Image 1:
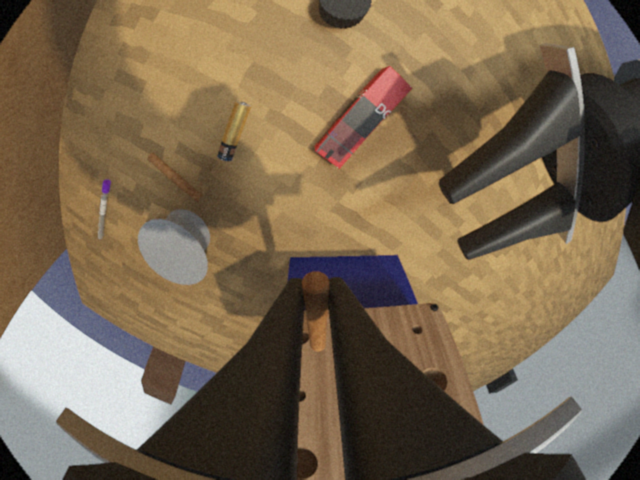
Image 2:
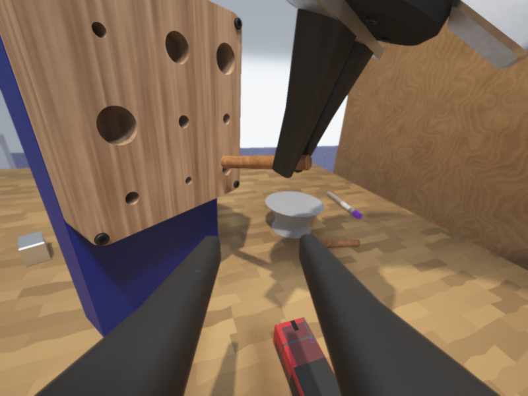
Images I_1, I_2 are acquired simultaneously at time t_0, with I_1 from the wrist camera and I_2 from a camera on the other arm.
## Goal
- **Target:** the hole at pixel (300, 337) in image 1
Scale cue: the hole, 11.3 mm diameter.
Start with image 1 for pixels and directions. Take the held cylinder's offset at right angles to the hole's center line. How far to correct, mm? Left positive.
10 mm

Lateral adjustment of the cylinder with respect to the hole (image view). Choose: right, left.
Left

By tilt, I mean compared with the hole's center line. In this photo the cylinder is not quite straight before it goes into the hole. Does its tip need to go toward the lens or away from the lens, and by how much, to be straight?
Toward the lens, 11°

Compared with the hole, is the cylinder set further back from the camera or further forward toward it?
Further forward

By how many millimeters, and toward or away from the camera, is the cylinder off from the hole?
10 mm toward the camera.
